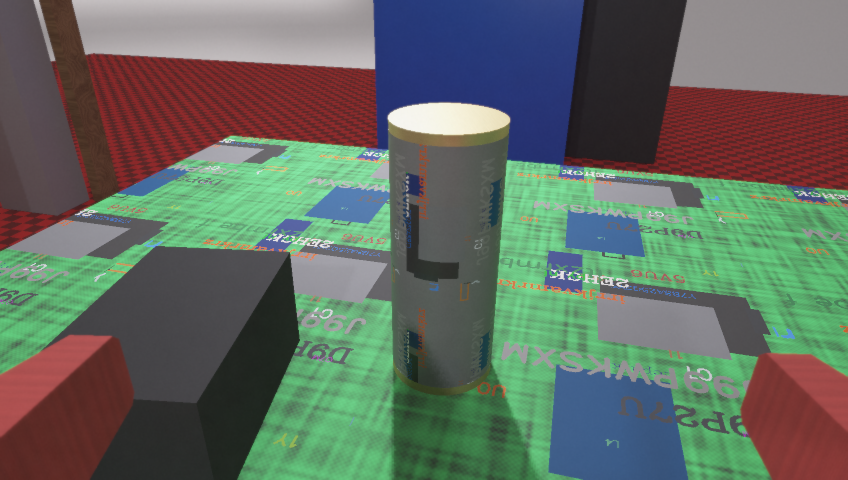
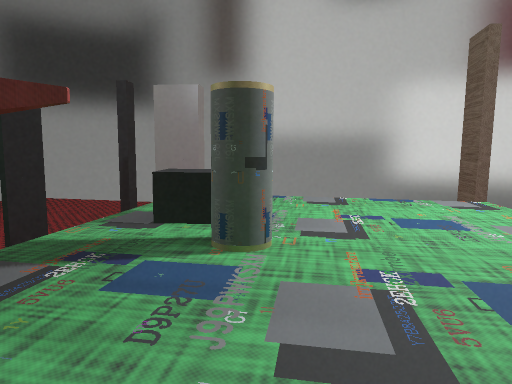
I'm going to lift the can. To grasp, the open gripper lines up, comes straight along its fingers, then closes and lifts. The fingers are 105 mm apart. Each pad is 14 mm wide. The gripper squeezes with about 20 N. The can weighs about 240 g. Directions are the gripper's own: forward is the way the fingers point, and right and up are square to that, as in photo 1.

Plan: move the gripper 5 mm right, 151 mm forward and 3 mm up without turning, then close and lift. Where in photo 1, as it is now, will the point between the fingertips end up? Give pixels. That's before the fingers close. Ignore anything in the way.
(452, 122)

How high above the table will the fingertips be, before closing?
137 mm

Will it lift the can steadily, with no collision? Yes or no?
No

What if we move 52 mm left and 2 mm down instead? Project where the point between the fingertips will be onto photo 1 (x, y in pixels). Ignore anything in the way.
(133, 375)

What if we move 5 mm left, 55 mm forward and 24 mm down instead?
(415, 309)
